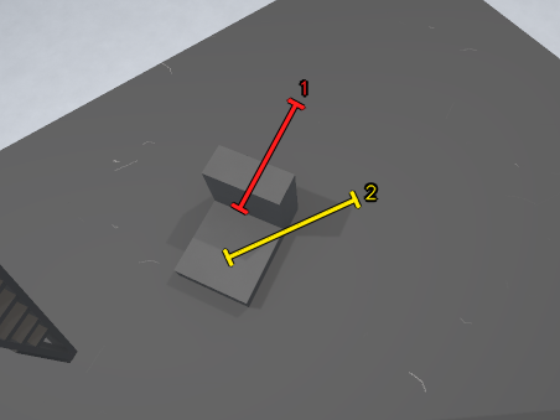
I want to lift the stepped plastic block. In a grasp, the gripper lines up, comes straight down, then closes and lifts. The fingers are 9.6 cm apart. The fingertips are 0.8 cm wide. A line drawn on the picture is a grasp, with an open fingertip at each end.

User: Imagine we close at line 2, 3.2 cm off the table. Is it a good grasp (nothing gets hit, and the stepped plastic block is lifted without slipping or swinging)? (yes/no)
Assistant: no
